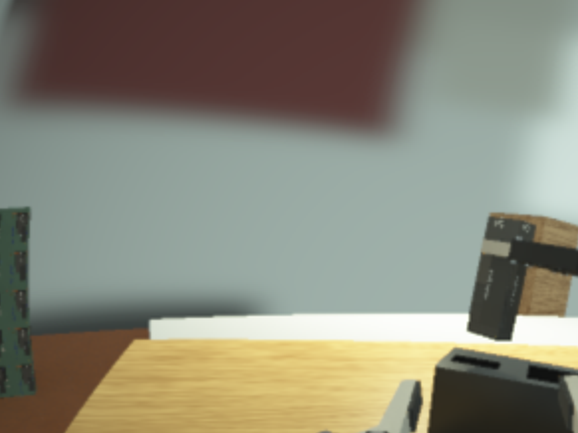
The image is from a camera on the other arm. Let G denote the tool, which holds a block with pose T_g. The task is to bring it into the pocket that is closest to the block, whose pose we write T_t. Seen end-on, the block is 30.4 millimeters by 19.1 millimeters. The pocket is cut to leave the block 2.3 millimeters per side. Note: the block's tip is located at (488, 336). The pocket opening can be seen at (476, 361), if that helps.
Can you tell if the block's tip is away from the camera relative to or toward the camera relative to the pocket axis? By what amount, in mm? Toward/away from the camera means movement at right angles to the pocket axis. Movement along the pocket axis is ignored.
Hard to tell from this view: probably between 0 mm and 24 mm away. I'd look again from closer, or from another side.
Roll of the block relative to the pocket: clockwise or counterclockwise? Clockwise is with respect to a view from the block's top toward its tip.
Clockwise
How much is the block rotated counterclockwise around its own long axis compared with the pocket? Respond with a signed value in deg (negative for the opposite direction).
-32
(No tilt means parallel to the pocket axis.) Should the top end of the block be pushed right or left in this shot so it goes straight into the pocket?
Left.
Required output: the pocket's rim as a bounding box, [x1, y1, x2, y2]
[448, 354, 501, 370]
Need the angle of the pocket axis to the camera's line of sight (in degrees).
76°
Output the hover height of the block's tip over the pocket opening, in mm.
19 mm
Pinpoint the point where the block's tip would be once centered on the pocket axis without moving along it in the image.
(479, 336)
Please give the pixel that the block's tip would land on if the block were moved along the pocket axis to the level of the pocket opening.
(484, 361)
